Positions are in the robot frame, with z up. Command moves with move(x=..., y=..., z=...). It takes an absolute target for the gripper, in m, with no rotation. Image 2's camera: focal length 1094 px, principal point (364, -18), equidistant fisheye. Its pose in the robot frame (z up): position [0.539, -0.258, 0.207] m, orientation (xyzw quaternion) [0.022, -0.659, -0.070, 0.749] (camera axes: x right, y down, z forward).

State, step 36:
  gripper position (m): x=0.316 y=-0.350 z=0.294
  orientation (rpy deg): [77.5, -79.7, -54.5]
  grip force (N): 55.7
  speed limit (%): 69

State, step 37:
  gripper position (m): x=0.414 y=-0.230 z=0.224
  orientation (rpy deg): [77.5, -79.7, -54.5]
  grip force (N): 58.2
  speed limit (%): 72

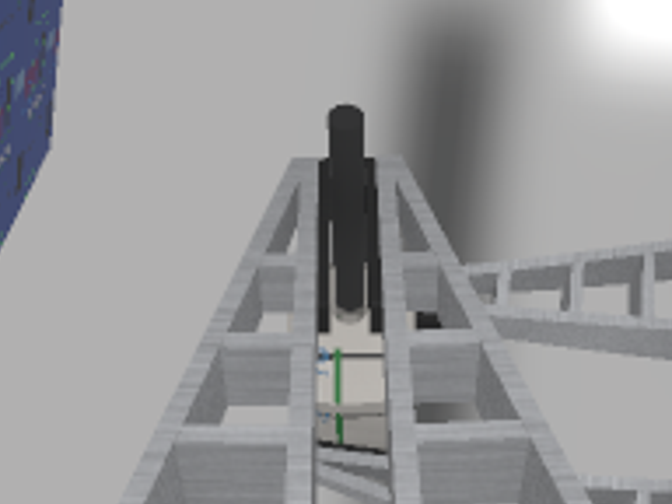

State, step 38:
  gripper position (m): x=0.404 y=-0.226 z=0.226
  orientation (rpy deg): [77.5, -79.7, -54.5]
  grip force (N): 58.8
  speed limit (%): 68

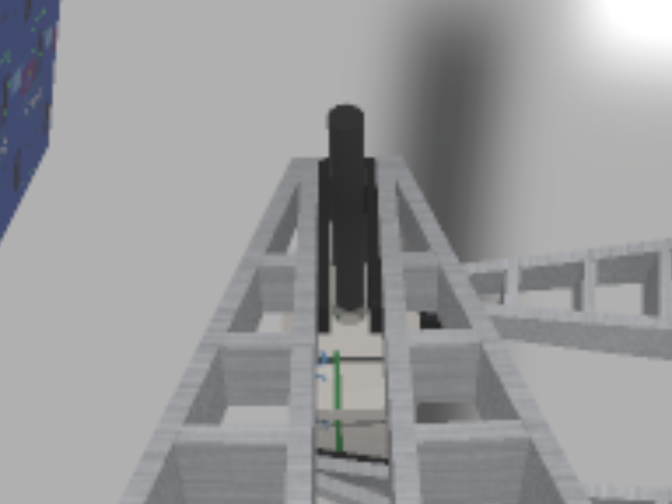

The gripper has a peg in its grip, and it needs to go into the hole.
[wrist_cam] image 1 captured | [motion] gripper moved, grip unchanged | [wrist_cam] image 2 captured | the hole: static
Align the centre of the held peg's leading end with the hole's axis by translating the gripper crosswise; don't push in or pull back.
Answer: move(x=0.402, y=-0.228, z=0.226)
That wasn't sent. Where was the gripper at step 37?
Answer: x=0.414 y=-0.230 z=0.224
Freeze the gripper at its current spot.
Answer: move(x=0.404, y=-0.226, z=0.226)
